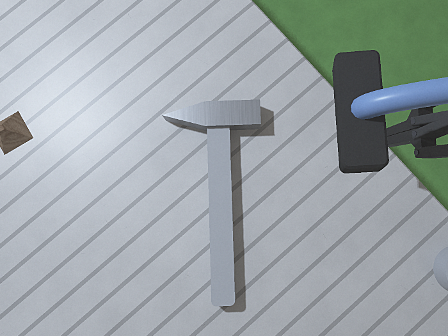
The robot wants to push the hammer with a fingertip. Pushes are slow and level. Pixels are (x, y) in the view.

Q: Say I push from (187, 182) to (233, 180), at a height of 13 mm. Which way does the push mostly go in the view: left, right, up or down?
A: right

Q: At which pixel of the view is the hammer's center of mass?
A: (221, 126)

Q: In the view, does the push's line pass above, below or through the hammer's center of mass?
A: Below it

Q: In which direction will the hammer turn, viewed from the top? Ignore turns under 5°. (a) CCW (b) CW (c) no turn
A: a
